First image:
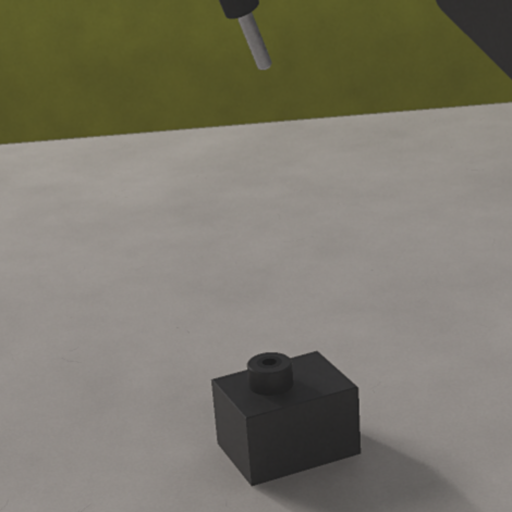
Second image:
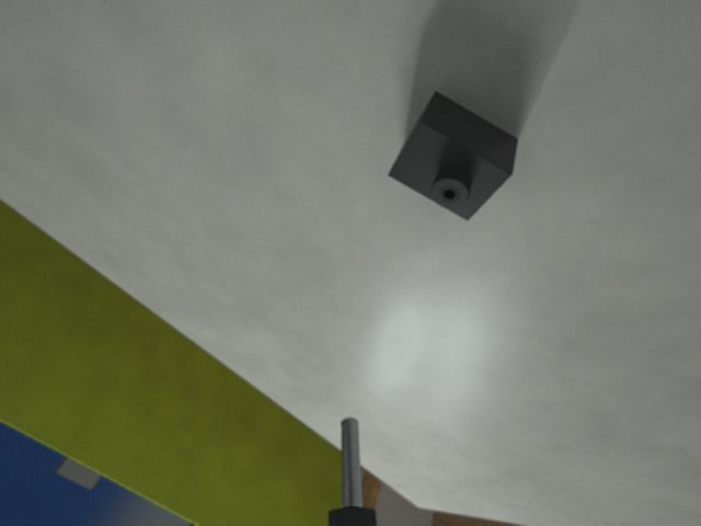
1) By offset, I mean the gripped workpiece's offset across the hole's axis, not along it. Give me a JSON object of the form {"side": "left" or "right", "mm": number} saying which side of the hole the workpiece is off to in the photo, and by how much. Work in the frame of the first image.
{"side": "right", "mm": 5}

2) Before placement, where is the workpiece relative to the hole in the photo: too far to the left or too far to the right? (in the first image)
It's too far to the right.

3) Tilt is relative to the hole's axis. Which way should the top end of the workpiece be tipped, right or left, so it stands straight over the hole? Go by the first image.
It should be tipped right.

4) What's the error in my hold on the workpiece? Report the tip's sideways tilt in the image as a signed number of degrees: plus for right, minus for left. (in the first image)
17°

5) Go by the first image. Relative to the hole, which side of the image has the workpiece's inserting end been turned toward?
Right

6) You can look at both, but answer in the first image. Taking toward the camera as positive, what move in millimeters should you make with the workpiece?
4 mm

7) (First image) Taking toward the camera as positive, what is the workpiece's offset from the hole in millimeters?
-4 mm

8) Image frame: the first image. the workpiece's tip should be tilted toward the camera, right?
yes

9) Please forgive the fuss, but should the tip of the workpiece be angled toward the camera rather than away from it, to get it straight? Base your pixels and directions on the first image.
Yes
